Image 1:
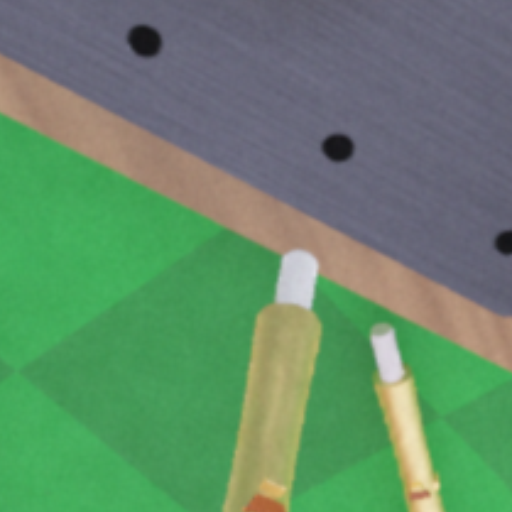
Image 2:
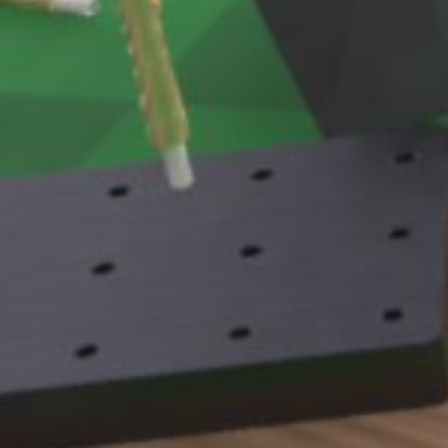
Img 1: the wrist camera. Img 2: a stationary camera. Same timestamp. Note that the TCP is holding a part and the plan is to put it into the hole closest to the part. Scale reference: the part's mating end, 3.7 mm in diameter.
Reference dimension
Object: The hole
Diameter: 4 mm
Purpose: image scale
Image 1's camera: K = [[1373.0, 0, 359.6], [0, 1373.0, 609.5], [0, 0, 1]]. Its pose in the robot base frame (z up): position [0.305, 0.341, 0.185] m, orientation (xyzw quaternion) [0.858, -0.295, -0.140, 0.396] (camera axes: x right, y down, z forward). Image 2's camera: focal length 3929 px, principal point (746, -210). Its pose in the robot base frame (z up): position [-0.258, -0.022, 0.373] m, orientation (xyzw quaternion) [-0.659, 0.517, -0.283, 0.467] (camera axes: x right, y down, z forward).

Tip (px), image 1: (300, 263)
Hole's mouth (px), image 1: (338, 149)
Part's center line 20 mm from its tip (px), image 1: (275, 399)
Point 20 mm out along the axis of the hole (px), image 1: (334, 244)
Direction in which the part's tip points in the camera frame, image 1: [0.10, -0.82, 0.57]
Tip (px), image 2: (181, 182)
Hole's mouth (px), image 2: (239, 332)
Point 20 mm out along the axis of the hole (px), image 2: (220, 230)
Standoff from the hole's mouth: 2.90 cm
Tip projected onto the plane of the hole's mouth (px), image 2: (210, 331)
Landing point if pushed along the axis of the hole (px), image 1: (308, 119)
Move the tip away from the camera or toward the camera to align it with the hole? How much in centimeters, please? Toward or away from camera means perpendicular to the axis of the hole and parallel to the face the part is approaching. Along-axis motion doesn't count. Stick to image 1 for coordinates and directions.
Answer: 0.37 cm away
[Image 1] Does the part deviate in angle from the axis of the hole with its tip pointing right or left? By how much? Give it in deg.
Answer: 5 degrees right
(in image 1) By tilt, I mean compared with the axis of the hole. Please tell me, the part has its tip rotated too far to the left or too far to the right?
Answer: Too far to the right.
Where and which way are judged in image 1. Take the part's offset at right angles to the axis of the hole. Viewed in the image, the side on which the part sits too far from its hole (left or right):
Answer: Left
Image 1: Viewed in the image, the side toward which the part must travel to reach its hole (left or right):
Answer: Right
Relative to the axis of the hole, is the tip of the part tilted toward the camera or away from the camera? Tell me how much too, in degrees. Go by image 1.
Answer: 6 degrees toward
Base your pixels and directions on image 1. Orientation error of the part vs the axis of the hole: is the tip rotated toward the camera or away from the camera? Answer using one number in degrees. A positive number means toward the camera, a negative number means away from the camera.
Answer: 6
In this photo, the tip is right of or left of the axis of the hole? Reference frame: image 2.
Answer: Left
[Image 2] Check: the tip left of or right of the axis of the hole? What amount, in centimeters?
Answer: 0.47 cm left
